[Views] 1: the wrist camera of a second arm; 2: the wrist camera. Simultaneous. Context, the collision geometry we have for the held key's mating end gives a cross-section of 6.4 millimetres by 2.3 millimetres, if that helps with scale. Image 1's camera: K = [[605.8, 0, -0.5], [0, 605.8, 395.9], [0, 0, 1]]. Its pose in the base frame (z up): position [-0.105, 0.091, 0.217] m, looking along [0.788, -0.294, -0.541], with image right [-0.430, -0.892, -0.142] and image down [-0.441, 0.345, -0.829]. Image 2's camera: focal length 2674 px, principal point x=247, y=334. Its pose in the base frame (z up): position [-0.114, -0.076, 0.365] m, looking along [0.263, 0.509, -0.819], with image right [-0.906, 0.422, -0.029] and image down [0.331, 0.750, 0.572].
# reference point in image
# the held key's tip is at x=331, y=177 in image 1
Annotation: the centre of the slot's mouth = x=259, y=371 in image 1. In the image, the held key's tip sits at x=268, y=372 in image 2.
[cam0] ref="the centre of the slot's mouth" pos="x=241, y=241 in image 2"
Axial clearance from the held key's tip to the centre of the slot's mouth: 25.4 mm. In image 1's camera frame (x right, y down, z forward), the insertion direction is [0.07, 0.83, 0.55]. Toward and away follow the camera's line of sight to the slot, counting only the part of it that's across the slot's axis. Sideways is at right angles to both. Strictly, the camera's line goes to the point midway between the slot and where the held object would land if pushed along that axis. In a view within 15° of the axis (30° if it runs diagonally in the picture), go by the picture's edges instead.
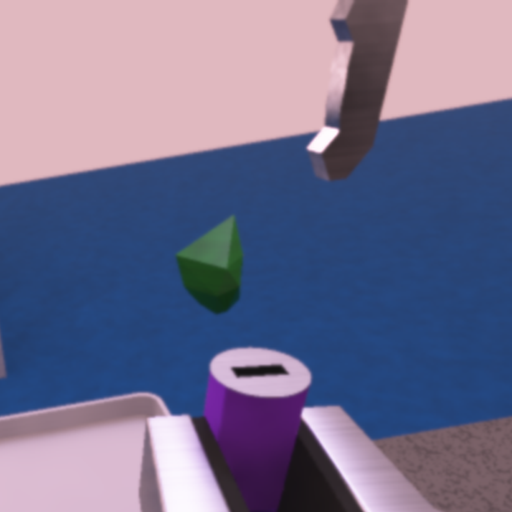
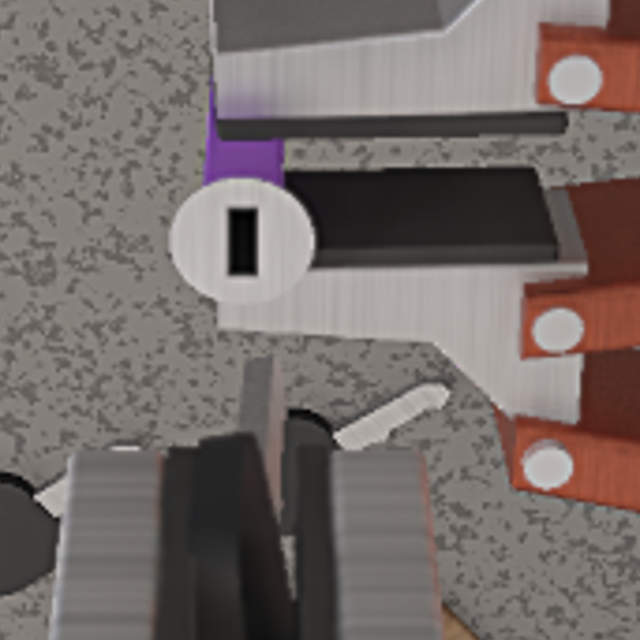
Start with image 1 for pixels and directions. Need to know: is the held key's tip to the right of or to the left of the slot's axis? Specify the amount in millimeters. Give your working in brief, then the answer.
Tip at x=331, y=177, slot at x=259, y=371
Gap along the axis ≈ 25.4 mm
Pushed straight in, it lands at x=284, y=380
Its miss has a component of 26.8 px right
Scale that way ≈ 8.33 px/mm
Offset = 26.8 / 8.33 = 3.2 mm
=> Right, 3.2 mm
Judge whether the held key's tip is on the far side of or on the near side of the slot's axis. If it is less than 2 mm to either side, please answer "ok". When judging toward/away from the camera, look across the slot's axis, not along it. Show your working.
Image 1: tip at x=331, y=177, slot at x=259, y=371
Image 2: tip at x=268, y=372, slot at x=241, y=241
Let g be the gap along the axis, d the offset away from image 1's camera, and s the offset to the right in image 1
s ≈ 3.2 mm
In image 1 it looks 21.3 mm out along the axis: 0.87 g + 0.5 d - 0.01 s = 21.3
In image 2 it looks 2.6 mm across the axis (right is positive): -0.91 d + 0.41 s = 2.6
Solving: g = 25.3 mm, d = -1.4 mm
=> ok
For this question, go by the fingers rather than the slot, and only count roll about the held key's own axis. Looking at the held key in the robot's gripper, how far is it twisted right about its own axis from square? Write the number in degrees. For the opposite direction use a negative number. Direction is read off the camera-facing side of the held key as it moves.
10
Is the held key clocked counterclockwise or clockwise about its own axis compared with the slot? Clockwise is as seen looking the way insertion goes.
Counterclockwise
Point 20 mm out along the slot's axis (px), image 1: x=289, y=221
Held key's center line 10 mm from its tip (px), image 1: x=353, y=71
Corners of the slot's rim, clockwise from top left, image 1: x=229, y=367, x=281, y=364, x=290, y=374, x=236, y=378
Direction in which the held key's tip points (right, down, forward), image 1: [0.07, 0.85, 0.53]
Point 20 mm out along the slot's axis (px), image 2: x=236, y=361
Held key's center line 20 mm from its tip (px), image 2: x=256, y=518
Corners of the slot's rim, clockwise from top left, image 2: x=225, y=206, x=258, y=206, x=257, y=276, x=226, y=276
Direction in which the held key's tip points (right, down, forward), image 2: [0.05, -0.51, 0.86]
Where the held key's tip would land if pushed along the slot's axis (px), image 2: x=273, y=219
